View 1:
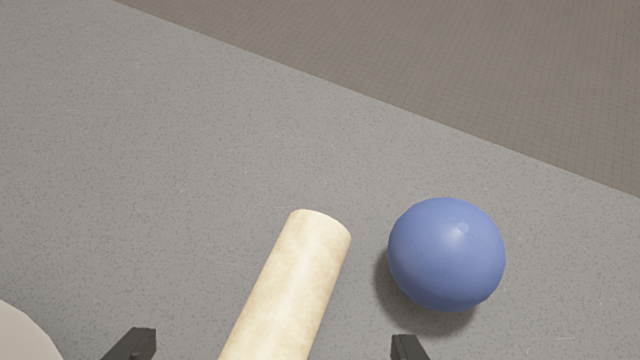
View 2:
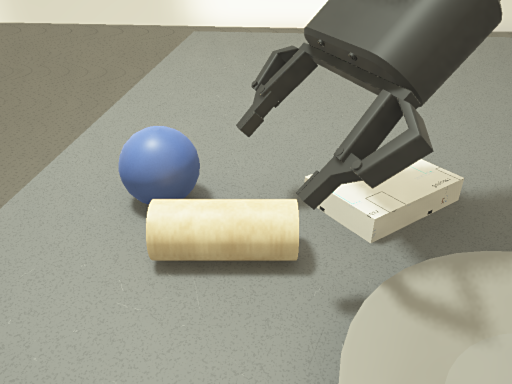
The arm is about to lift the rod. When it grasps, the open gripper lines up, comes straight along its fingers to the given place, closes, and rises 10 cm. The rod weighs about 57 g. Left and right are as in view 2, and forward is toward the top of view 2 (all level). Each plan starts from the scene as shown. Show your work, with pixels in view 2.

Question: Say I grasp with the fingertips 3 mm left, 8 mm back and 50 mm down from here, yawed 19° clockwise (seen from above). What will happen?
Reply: Open fingertips: (260, 202) and (267, 285)
Their height above the table: 12 mm
Way in: clear.
The fingers overlap it by 32 mm from their tips.
Width at the pads: 37 mm
Once gripped, the pads press on it head-on.
Weight: about 57 g
Center of mass: (224, 229)
The pads can hold that.
Answer: It's held firmly, and lifts cleanly.

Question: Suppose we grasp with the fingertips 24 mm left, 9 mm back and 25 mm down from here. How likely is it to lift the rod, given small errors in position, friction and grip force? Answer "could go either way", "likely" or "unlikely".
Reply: Open fingertips: (209, 174) and (253, 248)
Their height above the table: 36 mm
Way in: clear.
The fingers overlap it by 6 mm from their tips.
They meet a corner or a slope.
That's too steep for friction to hold.
Answer: unlikely

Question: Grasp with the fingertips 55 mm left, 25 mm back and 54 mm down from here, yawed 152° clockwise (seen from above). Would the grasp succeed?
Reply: Open fingertips: (133, 232) and (226, 295)
Their height above the table: 8 mm
Way in: clear.
The fingers overlap it by 19 mm from their tips.
They only catch its edge, so the first finger pushes it aside.
Answer: No.
